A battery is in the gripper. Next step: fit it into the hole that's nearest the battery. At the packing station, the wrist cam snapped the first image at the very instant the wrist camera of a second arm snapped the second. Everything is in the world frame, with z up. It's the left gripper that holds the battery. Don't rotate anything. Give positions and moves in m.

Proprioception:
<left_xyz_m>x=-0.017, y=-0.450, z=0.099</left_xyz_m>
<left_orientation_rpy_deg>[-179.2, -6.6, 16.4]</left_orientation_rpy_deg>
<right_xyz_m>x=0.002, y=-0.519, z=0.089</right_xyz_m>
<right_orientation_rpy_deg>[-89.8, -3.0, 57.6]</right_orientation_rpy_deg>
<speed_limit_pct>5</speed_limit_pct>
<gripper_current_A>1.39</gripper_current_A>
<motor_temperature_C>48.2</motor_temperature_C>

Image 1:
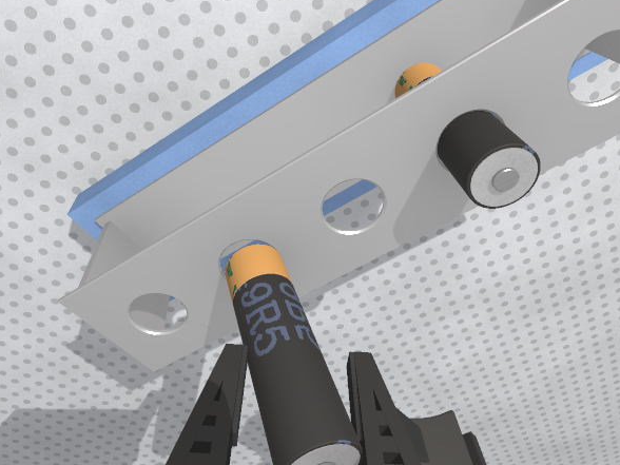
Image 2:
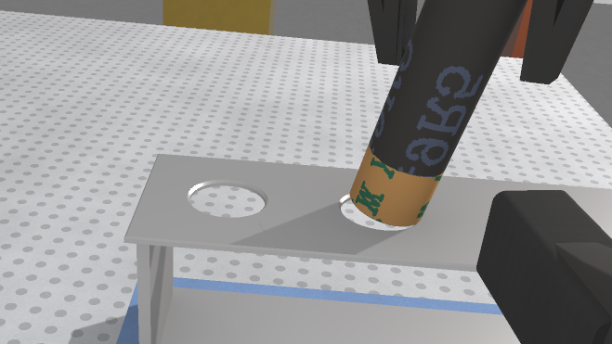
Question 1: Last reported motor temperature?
48.2 C
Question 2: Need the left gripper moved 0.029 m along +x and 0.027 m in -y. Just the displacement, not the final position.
x=0.029, y=-0.027, z=0.000
